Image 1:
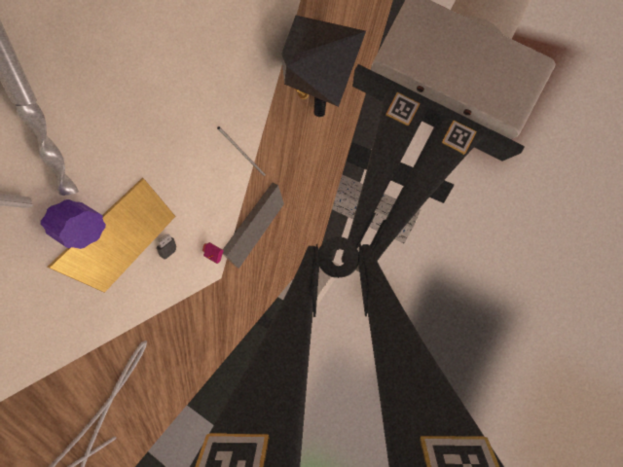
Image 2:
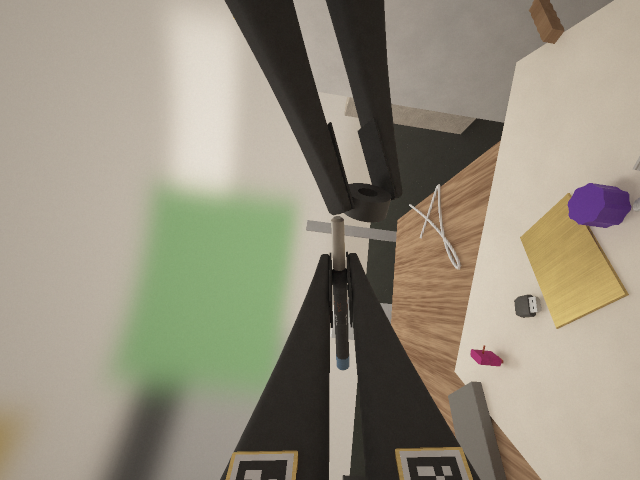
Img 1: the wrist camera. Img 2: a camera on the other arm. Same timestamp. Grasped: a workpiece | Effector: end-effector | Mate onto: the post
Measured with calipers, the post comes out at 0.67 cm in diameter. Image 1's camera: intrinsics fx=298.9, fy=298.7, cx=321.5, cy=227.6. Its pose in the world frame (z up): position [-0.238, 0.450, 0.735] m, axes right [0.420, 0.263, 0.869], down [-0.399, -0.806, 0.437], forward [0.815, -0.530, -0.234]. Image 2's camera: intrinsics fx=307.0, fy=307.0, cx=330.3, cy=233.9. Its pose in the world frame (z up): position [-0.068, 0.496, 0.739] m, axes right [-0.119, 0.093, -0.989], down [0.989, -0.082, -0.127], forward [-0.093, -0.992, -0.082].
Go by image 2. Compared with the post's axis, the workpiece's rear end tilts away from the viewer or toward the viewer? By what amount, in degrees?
Toward, 4.2°
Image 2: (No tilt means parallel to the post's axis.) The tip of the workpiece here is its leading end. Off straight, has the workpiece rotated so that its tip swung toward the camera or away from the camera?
Away from the camera
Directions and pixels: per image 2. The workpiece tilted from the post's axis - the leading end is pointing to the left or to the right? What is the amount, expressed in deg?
Left, 11.2°
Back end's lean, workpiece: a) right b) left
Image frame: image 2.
a
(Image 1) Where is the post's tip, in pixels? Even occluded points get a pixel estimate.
(360, 266)
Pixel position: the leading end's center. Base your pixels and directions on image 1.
(340, 257)
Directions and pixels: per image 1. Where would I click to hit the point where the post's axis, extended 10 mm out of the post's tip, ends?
(361, 269)
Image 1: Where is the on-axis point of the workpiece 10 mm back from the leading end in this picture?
(337, 257)
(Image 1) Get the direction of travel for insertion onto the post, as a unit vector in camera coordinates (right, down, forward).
[0.05, -0.02, 1.00]
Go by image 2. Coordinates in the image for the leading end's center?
(363, 211)
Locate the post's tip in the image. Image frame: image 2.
(337, 217)
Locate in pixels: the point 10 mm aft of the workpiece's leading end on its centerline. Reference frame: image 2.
(367, 193)
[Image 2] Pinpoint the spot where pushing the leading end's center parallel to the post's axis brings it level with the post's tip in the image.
(363, 216)
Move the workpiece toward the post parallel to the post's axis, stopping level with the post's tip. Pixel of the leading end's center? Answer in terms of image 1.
(339, 257)
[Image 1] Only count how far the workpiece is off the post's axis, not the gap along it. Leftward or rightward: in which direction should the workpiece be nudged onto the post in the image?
Rightward
